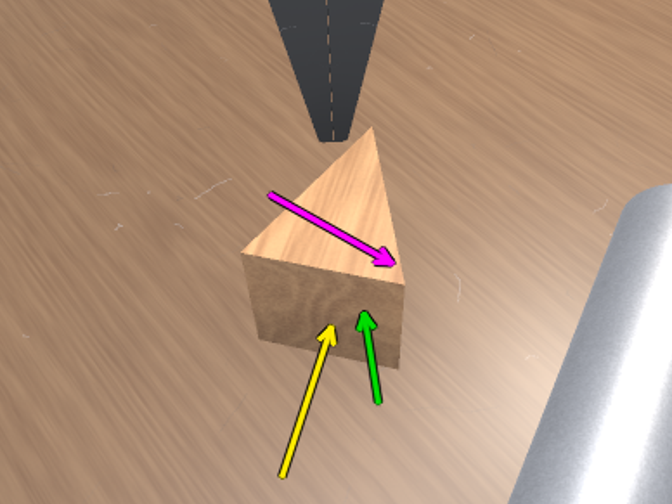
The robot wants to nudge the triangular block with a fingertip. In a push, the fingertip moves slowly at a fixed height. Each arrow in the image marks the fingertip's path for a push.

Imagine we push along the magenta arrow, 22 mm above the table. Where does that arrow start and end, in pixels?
From (270, 195) to (391, 262)

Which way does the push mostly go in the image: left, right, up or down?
right

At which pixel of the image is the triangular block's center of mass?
(341, 264)

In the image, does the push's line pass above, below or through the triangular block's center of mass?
Above it

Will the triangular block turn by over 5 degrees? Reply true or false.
true
